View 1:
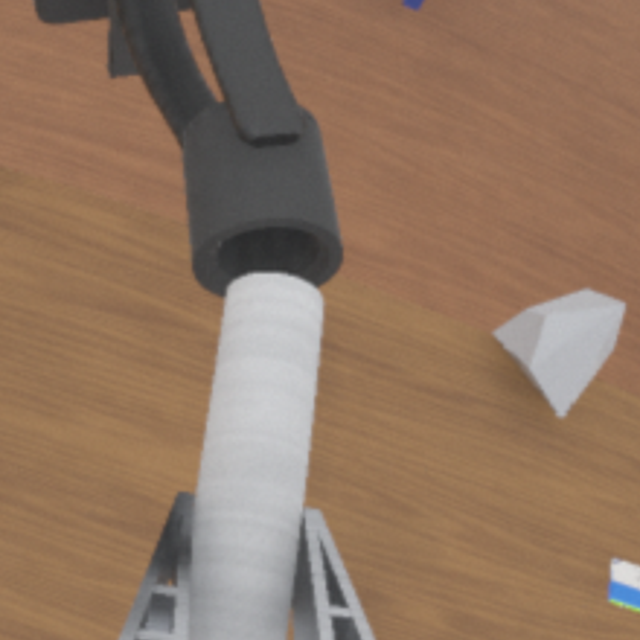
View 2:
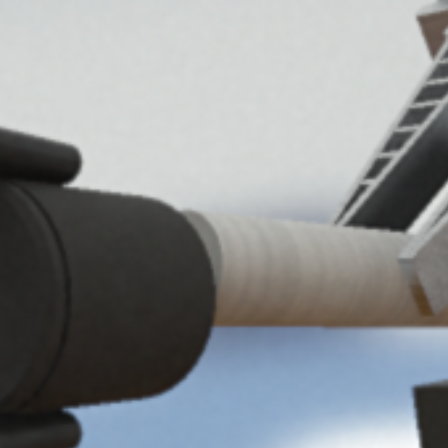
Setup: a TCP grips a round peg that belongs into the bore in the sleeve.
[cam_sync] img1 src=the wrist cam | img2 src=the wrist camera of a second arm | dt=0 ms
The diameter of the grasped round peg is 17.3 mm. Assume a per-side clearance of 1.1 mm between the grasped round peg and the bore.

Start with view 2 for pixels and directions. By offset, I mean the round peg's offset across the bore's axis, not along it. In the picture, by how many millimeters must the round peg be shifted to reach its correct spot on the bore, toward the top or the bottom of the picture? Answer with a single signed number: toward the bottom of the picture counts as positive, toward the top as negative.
+4.5 mm
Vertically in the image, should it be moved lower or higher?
Lower
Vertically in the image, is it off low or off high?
High
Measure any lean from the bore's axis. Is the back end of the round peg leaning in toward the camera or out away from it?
toward
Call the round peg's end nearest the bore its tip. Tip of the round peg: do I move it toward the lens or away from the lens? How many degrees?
Toward the lens, 12°
